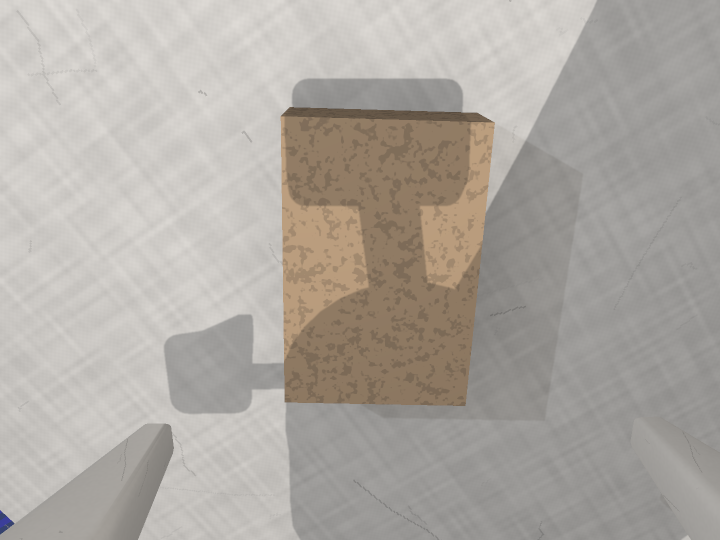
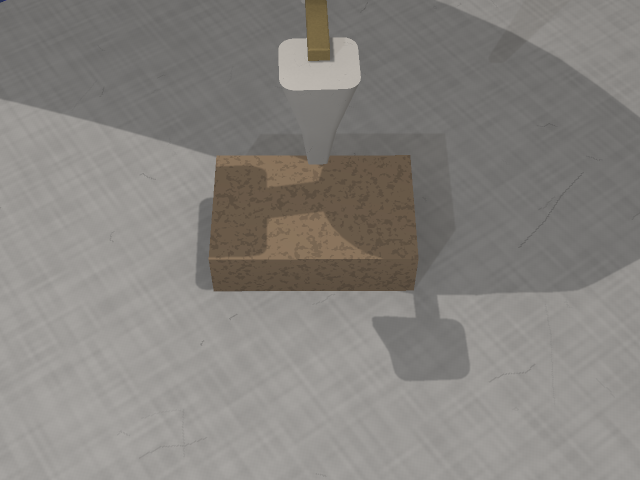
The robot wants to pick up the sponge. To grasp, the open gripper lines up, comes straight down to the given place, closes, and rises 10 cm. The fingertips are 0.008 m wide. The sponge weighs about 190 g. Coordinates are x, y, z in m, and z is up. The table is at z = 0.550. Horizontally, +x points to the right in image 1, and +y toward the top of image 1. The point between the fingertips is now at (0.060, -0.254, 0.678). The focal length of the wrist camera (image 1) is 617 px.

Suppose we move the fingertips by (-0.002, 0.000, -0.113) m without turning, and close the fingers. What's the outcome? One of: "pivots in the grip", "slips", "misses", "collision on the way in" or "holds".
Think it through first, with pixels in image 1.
Open fingertips: (247, 260) and (501, 258)
Their height above the table: 0.014 m
Way in: clear.
The fingers overlap it by 0.016 m from their tips.
Width at the pads: 0.070 m
Once gripped, the pads press on it head-on.
Weight: about 190 g
Center of mass: (379, 259), 0.000 m horizontally from the middle of where it's gripped
The pads can hold that.
Answer: holds
